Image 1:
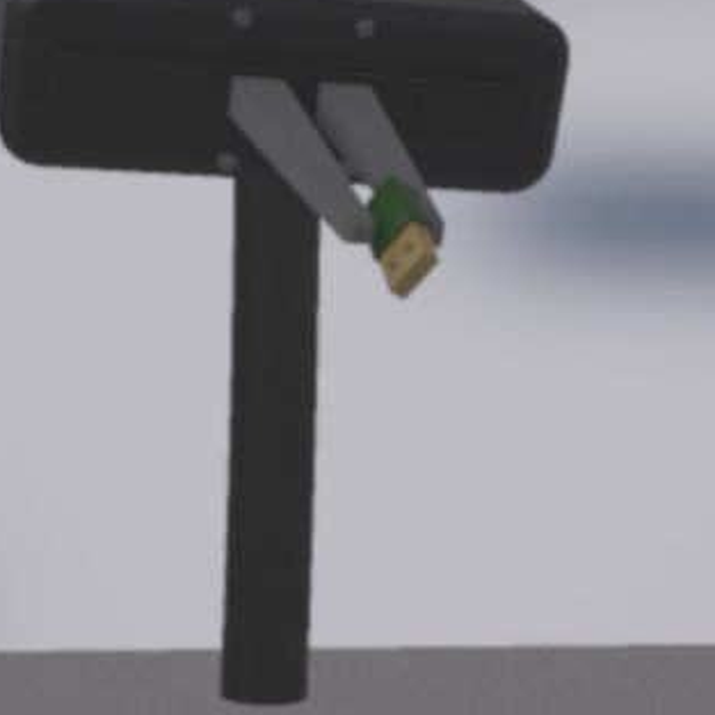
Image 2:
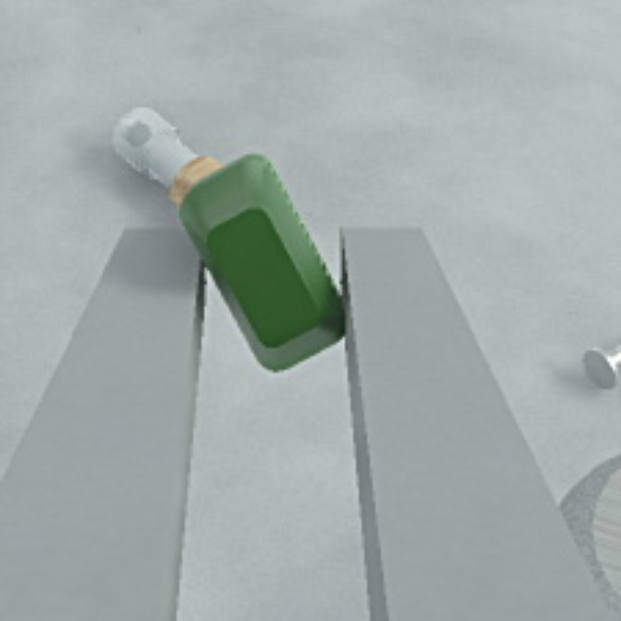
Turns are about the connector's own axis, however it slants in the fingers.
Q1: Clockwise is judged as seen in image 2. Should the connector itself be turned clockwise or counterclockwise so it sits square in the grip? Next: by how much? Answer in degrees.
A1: 28° clockwise
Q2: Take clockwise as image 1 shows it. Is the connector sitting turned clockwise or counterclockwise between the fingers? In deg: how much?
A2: 28° clockwise
